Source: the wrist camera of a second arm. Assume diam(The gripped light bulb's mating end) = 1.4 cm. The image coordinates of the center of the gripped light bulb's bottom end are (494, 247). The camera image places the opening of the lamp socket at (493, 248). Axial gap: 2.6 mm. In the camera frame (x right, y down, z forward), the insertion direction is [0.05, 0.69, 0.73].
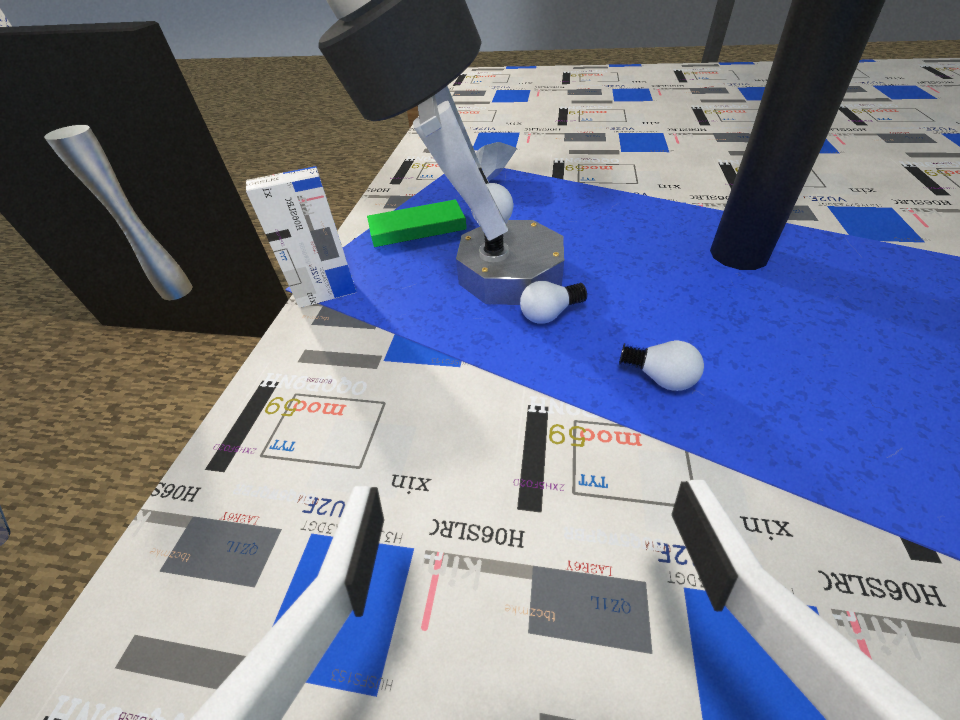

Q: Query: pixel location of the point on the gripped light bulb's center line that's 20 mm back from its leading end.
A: (492, 221)
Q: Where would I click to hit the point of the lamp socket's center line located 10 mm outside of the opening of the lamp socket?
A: (493, 236)
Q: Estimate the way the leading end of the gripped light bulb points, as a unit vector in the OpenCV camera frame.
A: [0.08, 0.75, 0.66]
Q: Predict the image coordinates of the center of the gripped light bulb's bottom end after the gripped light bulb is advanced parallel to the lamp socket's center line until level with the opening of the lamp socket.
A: (494, 250)
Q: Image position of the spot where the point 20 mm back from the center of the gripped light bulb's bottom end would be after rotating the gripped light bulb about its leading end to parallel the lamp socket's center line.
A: (493, 223)
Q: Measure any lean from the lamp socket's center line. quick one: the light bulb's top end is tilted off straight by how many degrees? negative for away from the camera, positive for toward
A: -5°
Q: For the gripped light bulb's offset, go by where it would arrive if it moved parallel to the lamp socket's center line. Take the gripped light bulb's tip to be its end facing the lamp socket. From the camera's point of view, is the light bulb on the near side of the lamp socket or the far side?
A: The near side.
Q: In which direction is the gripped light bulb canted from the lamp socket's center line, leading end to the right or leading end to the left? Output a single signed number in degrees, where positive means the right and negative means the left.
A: +1
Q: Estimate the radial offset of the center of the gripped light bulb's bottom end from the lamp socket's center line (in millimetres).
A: 3.3 mm
